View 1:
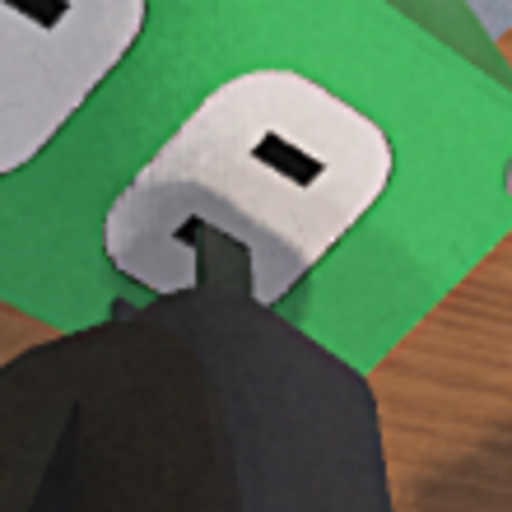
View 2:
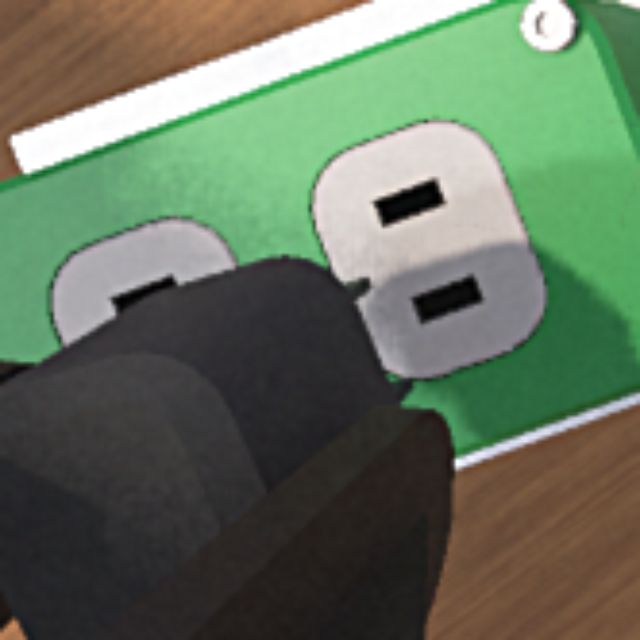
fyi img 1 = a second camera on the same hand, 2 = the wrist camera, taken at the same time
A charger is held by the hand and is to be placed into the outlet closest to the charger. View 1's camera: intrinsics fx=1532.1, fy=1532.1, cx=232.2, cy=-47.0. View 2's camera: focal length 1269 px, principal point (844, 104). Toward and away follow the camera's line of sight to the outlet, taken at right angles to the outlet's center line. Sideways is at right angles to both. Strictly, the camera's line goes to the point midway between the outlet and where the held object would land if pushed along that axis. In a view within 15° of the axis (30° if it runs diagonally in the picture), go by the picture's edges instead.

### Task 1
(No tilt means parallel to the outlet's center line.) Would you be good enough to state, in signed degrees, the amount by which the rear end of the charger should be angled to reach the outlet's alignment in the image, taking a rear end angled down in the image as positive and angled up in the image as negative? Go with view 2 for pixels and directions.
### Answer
-6°
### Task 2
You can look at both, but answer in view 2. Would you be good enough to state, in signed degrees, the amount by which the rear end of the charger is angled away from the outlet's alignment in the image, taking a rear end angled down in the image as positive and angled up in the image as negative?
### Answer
+6°
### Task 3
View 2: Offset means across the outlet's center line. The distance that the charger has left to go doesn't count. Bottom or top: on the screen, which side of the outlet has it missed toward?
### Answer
bottom
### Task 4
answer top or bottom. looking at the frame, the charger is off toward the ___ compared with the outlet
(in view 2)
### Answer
bottom
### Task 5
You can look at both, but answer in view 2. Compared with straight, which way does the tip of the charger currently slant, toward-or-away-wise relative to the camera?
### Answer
Toward the camera
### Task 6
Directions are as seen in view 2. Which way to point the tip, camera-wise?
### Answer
Away from the camera.
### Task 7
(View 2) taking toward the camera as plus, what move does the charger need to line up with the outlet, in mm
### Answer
+7.5 mm
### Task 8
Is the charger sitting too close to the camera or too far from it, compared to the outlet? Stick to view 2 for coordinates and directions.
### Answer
Too far
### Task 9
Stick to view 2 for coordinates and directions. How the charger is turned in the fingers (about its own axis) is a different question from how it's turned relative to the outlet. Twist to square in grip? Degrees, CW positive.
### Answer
+24°
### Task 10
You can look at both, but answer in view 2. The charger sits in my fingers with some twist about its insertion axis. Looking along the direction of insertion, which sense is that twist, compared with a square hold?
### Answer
Counterclockwise
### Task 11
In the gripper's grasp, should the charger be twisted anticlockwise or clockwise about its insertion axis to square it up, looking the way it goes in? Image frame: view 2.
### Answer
Clockwise
